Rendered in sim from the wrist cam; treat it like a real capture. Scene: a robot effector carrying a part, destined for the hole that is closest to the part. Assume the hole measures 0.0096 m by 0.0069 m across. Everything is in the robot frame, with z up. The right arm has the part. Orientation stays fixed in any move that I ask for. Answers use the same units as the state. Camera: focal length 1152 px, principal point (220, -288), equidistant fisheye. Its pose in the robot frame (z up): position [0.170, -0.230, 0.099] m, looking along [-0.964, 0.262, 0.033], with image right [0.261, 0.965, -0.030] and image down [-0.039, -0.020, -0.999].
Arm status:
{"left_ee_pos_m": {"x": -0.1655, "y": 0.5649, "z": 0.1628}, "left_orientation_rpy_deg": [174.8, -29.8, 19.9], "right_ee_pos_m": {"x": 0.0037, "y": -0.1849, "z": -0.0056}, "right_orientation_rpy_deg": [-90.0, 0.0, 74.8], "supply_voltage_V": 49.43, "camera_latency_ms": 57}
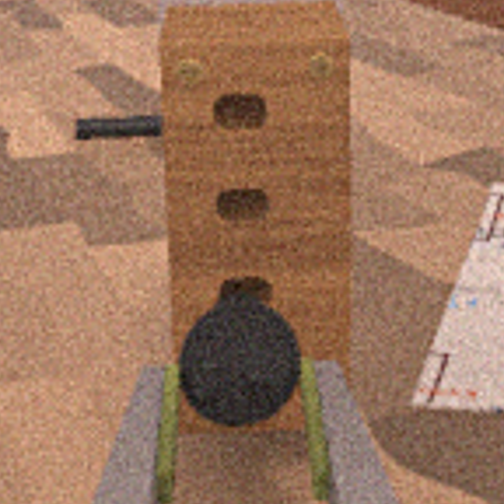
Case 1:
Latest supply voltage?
49.43 V
